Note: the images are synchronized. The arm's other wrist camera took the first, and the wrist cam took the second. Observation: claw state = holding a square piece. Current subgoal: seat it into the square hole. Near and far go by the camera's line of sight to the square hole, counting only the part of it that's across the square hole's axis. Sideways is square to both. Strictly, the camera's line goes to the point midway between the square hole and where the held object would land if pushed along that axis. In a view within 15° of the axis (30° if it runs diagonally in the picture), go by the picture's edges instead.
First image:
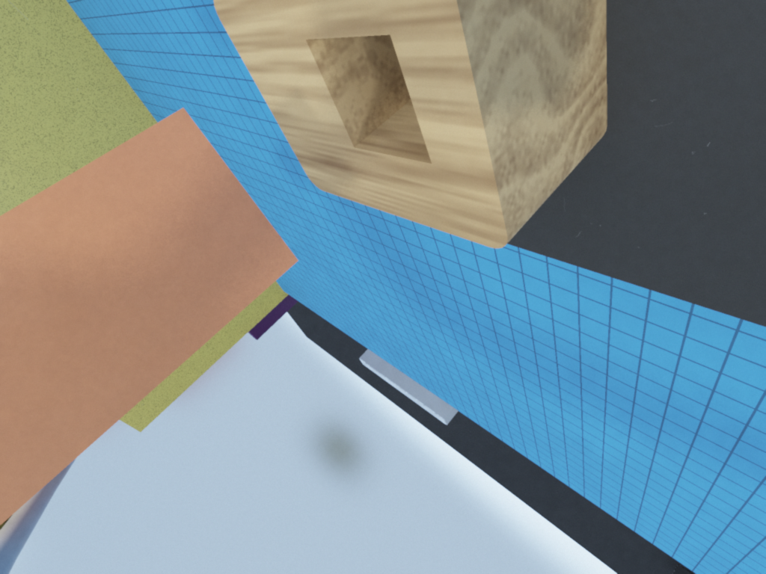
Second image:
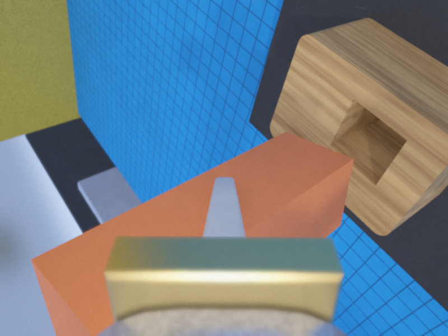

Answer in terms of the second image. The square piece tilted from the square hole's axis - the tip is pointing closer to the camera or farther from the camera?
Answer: farther

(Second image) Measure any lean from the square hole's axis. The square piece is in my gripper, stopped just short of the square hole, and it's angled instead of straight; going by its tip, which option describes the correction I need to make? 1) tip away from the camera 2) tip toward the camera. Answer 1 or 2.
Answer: 2

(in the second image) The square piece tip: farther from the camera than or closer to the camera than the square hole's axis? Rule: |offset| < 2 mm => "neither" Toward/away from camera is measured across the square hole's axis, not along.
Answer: closer

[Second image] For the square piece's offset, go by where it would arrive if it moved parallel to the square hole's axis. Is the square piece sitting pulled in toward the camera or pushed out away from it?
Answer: Pulled in toward the camera, 7.4 mm.

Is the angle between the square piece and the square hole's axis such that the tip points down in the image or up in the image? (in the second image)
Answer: up

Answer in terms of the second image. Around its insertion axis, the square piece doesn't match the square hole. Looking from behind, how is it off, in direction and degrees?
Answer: Counter-clockwise by 18°
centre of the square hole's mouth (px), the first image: (368, 101)
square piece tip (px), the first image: (219, 200)
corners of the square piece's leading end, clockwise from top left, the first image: (183, 107), (298, 260), (242, 260), (149, 147)
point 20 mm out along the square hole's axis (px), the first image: (307, 151)
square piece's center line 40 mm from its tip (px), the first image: (9, 353)
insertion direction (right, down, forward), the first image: [0.66, -0.68, 0.32]
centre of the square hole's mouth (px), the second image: (364, 143)
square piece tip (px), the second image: (313, 178)
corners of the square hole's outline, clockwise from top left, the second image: (353, 98), (407, 140), (375, 185), (329, 145)
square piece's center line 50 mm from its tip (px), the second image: (218, 239)
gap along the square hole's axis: 43.3 mm
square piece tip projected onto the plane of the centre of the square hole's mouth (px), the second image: (379, 141)
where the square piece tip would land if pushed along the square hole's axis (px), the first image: (374, 78)
